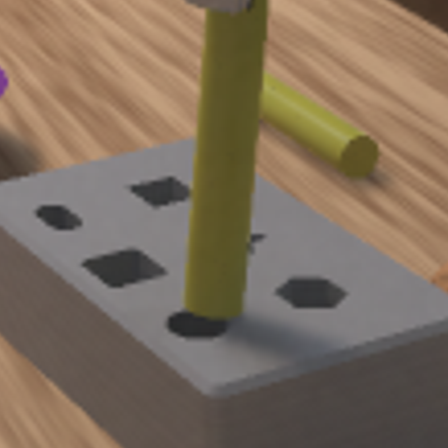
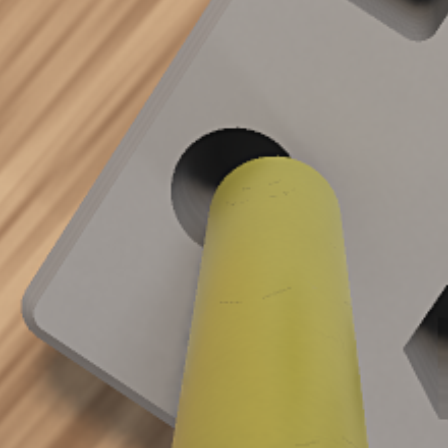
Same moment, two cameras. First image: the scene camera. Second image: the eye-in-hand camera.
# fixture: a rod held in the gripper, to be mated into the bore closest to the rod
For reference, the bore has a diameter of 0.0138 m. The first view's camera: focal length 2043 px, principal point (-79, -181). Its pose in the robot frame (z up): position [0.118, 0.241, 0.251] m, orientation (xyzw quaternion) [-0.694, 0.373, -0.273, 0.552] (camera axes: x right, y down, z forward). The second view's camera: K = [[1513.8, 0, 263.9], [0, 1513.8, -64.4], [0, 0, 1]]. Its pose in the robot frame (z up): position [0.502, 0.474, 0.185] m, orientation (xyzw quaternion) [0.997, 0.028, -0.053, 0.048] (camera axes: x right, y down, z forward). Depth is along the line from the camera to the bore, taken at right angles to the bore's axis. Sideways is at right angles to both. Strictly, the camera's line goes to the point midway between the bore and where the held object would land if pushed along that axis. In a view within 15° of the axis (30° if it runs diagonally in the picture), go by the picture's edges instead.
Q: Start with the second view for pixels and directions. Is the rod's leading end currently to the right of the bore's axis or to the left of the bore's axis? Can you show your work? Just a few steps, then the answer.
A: Tip at (274, 220), bore at (236, 193)
Gap along the axis ≈ 3.0 mm
Pushed straight in, it lands at (277, 212)
Its miss has a component of 45.6 px to the right
Scale that way ≈ 9.66 px/mm
Offset = 45.6 / 9.66 = 4.7 mm
Answer: right
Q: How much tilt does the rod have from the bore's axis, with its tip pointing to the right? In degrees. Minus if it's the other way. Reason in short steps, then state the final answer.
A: Tip at (274, 220)
30 mm back along its center line: (272, 336)
If it were straight, that would be at (237, 322)
The difference has a component of 37.2 px to the right
At about 12.23 px/mm, that's 37.2 / 12.23 = 3.0 mm
Its tail end leans asin(3.0 / 30) = 6° that way, so its tip points to the left
Answer: -6
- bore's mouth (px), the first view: (197, 324)
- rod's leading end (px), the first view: (213, 305)
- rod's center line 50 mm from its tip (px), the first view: (230, 89)
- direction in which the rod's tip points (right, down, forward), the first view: [-0.05, 0.98, 0.18]
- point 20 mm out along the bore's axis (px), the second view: (208, 250)
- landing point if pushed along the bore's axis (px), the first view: (213, 318)
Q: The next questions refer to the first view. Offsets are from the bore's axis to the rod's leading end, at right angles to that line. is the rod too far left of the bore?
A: no
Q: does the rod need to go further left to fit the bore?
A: yes
